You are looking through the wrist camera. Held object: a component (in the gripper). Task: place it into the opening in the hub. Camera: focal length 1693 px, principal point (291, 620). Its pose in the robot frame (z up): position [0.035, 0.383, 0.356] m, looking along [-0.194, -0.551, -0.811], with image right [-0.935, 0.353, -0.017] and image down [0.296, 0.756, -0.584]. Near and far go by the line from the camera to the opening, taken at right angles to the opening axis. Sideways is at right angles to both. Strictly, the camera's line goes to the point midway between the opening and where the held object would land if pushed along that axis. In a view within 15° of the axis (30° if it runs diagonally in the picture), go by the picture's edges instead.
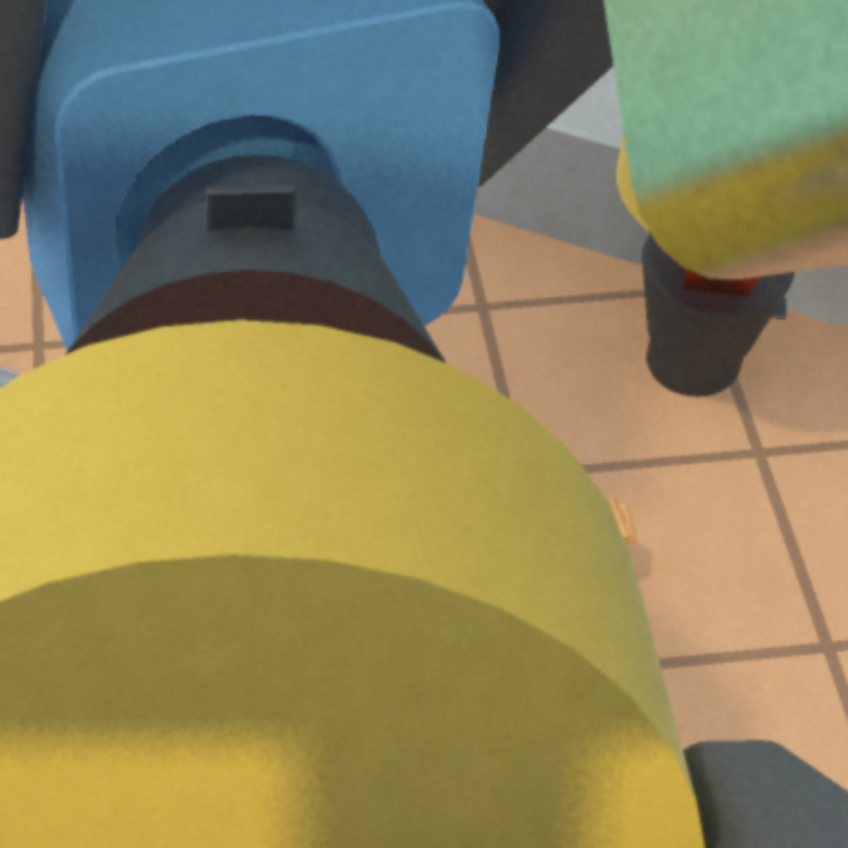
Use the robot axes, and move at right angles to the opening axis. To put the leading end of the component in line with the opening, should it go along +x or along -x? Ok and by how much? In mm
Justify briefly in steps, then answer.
Move right ≈ -0.4 mm, along [-0.95, 0.00, 0.32]
Move to the far side ≈ 4.5 mm, along [-0.32, 0.00, -0.95]
x: -0.4 × -0.95 + 4.5 × -0.32 = -1.1 mm
Answer: 1.1 mm -x

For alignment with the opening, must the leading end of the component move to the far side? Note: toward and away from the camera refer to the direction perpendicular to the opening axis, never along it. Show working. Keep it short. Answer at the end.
Tip at (257, 265), opening at (229, 220)
Gap along the axis ≈ 12.0 mm
Pushed straight in, it lands at (216, 189)
Its miss has a component of 33.0 px to the near side
Scale that way ≈ 7.38 px/mm
Offset = 33.0 / 7.38 = 4.5 mm
Answer: yes

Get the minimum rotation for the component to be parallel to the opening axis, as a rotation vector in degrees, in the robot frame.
[-15, 0, 20]

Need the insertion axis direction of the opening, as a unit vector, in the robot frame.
[0.00, -1.00, 0.00]

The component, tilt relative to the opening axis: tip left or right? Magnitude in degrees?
13° right

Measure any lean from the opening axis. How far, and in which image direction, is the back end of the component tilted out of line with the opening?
13° to the left

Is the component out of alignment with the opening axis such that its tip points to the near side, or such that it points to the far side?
far side

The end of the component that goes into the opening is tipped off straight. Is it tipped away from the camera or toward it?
away
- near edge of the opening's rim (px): (185, 138)
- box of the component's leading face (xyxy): [141, 156, 373, 365]
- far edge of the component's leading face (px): (297, 360)
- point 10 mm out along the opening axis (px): (262, 282)
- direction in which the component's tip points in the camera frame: [-0.01, -0.64, 0.77]
